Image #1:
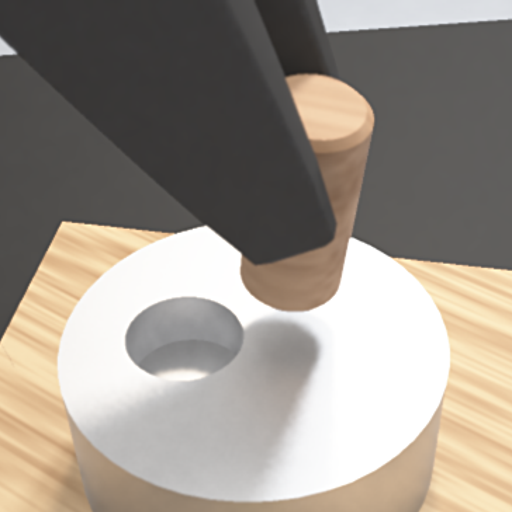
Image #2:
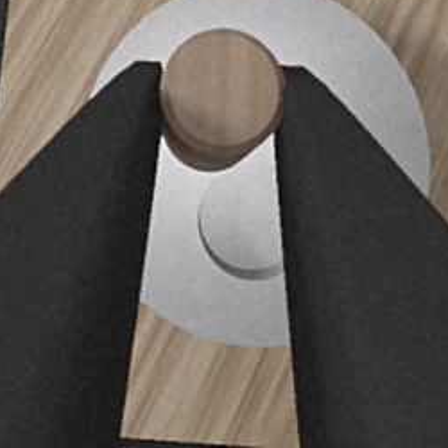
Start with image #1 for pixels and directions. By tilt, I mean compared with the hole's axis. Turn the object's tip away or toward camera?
toward

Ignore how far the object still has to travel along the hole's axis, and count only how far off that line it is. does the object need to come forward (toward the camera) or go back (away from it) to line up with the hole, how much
forward, 5.6 mm

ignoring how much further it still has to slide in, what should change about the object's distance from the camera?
make it closer

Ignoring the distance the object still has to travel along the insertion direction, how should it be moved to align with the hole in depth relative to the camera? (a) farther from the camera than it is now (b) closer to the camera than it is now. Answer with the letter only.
b

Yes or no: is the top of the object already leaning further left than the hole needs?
no

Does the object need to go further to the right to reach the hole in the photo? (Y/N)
N

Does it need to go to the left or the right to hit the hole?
left
